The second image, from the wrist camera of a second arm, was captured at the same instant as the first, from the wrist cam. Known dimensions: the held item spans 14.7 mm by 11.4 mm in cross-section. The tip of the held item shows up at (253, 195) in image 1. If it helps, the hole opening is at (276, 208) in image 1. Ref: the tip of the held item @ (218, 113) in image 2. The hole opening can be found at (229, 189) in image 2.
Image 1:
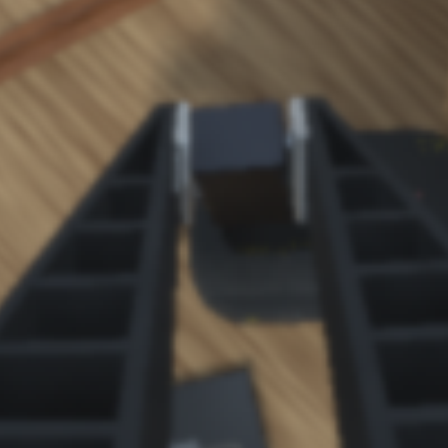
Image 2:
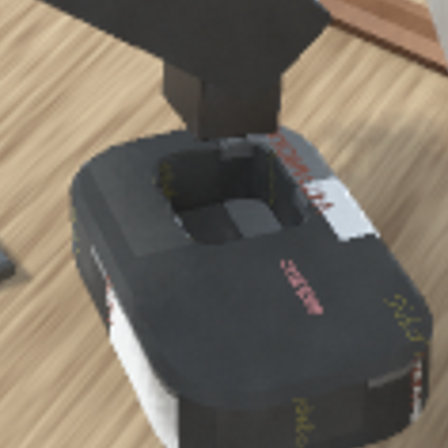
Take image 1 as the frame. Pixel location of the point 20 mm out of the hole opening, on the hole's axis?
(279, 177)
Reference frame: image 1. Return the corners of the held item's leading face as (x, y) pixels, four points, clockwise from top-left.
(211, 168), (294, 162), (297, 222), (212, 229)
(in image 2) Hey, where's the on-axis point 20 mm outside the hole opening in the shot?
(228, 59)
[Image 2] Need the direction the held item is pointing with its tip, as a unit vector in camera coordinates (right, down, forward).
[-0.07, 0.92, 0.38]
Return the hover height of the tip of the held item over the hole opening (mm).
9.2
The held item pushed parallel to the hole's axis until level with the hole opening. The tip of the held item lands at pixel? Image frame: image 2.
(219, 171)
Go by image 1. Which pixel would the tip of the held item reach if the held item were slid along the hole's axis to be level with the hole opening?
(254, 208)
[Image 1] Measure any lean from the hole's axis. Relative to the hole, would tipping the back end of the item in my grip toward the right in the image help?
Yes
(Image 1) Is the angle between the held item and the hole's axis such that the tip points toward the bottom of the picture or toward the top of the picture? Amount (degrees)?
7.6° down
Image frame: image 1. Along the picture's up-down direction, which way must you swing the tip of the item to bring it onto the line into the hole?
Upward
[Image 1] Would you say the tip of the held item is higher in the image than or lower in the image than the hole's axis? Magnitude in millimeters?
0.0 mm
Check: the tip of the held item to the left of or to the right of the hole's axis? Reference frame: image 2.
Left
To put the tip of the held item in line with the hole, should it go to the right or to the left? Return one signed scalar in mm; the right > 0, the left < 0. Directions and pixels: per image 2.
1.3
